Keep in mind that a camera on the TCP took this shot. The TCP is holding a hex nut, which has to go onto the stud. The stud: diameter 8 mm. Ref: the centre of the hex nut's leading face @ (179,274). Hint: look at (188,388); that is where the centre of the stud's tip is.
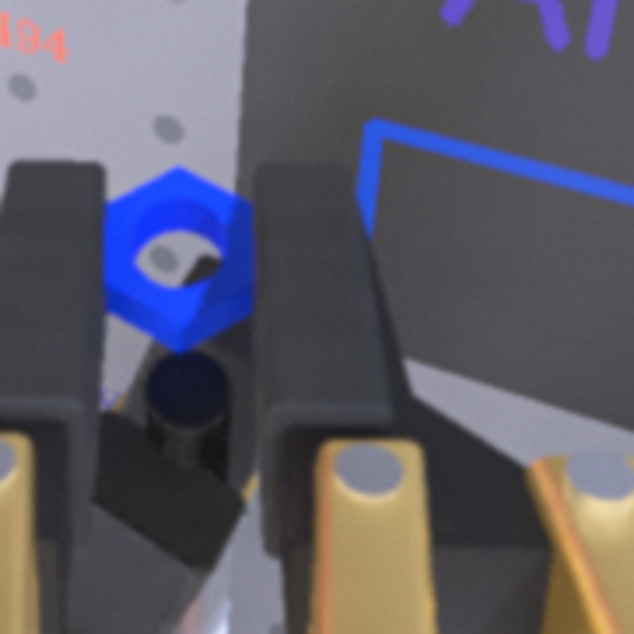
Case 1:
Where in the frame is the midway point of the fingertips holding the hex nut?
(179,230)
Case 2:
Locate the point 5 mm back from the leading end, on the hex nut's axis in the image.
(179,251)
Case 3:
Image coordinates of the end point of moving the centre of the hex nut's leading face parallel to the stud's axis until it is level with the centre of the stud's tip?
(179,286)
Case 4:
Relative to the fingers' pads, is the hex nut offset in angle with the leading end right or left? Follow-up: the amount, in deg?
0°
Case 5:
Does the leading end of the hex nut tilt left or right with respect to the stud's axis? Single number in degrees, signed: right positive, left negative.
0
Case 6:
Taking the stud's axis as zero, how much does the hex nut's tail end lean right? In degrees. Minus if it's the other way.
0
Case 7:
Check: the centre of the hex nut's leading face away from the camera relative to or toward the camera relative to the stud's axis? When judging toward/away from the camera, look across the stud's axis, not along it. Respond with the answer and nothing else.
Away
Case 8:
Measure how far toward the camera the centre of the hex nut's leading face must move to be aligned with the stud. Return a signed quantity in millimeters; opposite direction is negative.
9.7
